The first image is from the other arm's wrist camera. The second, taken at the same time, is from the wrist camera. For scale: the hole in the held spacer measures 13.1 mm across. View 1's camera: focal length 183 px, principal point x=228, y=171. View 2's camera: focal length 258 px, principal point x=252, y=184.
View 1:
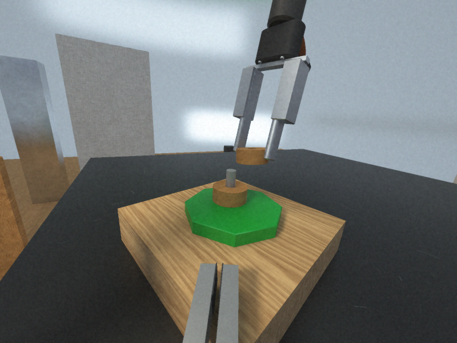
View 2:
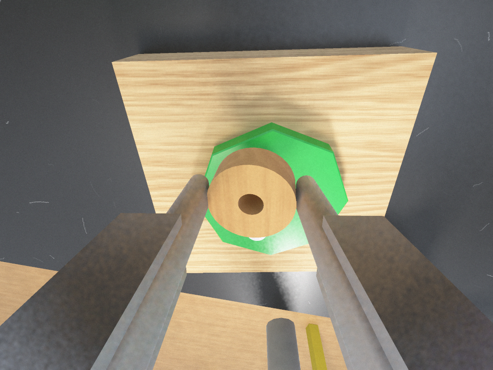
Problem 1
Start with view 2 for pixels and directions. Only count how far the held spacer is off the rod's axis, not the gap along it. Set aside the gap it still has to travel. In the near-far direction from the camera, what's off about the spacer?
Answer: It's too near the camera.
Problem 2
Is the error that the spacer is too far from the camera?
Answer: No
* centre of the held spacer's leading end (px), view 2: x=254, y=184
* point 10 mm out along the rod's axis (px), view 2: x=257, y=245
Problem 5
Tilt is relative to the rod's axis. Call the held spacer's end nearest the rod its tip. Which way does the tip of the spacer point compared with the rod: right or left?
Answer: Right
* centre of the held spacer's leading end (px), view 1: x=252, y=162
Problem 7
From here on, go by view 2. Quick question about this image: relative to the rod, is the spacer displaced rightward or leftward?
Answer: It's displaced leftward.
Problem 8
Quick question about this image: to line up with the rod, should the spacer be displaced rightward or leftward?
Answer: It should be displaced rightward.
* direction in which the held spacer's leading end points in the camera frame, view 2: [0.12, -0.54, 0.84]
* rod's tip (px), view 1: x=231, y=170
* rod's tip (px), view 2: x=257, y=234
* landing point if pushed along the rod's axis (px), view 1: x=252, y=165
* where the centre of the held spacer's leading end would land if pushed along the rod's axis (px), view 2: x=254, y=179
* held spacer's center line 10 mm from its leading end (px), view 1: x=252, y=155
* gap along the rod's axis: 4.7 mm
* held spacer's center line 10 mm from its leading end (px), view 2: x=252, y=194
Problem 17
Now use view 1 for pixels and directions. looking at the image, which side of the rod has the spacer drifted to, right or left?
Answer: right
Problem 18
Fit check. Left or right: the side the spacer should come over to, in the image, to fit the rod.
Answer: Left
